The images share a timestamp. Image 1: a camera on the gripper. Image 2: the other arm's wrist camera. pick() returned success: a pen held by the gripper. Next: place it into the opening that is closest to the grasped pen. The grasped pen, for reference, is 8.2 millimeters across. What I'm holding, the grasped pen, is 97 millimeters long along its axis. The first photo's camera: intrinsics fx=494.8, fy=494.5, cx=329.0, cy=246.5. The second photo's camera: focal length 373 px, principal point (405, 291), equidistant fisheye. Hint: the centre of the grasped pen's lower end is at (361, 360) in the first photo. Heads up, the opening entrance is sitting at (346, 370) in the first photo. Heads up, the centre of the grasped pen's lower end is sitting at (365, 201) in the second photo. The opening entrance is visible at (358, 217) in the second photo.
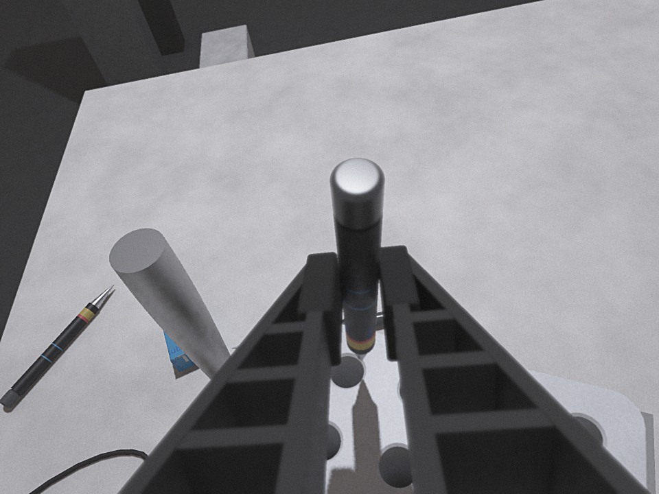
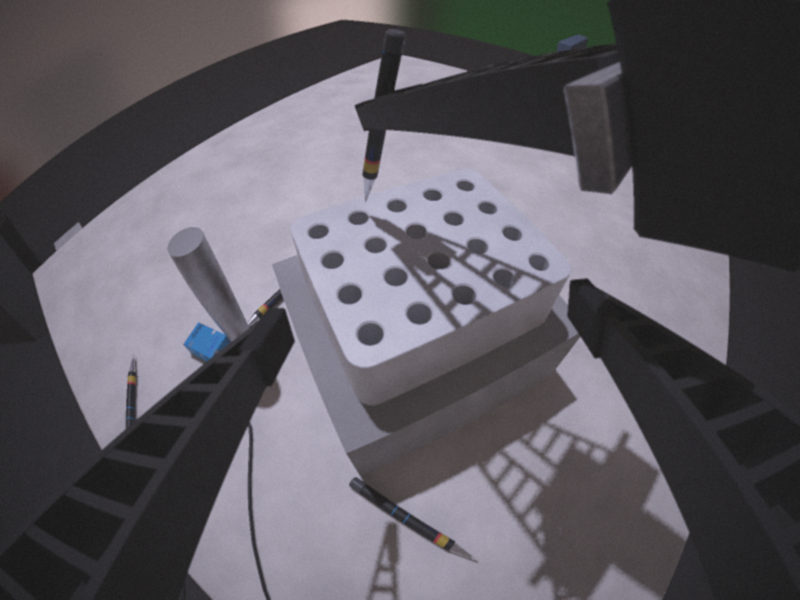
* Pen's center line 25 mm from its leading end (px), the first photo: (360, 334)
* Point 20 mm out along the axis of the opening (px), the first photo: (339, 342)
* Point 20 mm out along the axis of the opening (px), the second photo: (355, 188)
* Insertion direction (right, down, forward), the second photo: [-0.01, 0.61, 0.79]
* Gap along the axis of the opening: 8.0 mm
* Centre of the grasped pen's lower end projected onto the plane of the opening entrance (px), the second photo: (366, 212)
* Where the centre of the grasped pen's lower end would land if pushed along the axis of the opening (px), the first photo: (363, 370)
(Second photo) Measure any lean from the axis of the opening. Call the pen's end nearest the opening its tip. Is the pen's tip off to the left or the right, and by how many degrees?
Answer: The left, 10°
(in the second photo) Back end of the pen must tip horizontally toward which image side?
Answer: Left
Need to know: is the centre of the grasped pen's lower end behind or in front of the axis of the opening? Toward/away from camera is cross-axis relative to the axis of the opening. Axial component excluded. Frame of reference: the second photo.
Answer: Behind
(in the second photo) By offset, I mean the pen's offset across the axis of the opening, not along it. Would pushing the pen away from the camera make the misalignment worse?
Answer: Yes
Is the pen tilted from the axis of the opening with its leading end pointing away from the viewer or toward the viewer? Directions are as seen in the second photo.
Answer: Away
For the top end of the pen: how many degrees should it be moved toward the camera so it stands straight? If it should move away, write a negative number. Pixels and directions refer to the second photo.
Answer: -5°
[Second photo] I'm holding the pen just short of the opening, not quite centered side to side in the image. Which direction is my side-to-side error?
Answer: Rightward.
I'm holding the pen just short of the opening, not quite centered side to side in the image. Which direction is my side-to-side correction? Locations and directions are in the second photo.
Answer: Leftward.
